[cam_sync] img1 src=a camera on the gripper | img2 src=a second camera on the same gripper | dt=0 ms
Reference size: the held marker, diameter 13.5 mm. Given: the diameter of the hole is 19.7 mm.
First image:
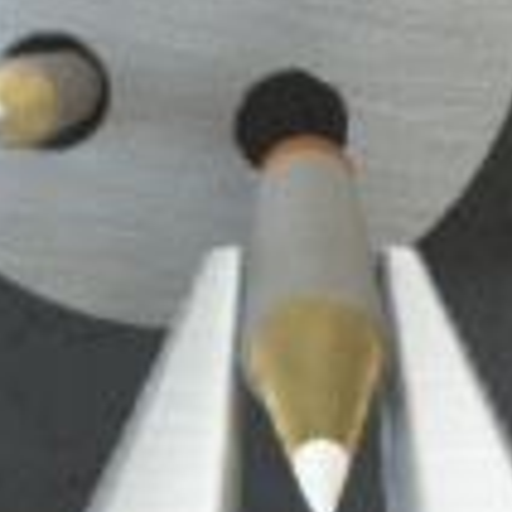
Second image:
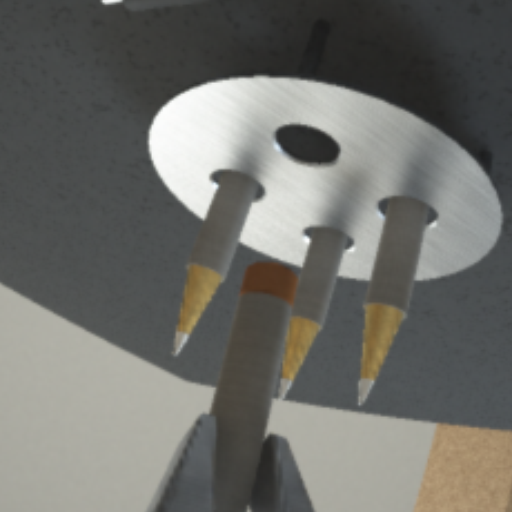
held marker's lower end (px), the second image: x=272, y=272
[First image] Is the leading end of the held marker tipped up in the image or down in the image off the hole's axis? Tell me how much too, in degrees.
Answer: 7° up
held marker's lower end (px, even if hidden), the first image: x=306, y=182
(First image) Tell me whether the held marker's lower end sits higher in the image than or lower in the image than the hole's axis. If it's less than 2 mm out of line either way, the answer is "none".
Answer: lower
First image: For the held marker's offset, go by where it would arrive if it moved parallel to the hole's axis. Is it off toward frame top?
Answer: No
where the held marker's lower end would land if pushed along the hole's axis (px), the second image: x=314, y=141
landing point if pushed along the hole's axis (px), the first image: x=291, y=152
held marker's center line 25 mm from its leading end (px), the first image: x=309, y=235
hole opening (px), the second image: x=306, y=146
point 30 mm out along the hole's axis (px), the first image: x=302, y=144
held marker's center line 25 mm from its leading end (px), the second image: x=251, y=365
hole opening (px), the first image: x=292, y=127
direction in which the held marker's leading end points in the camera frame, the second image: [0.23, -0.84, 0.50]
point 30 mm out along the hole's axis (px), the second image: x=277, y=236
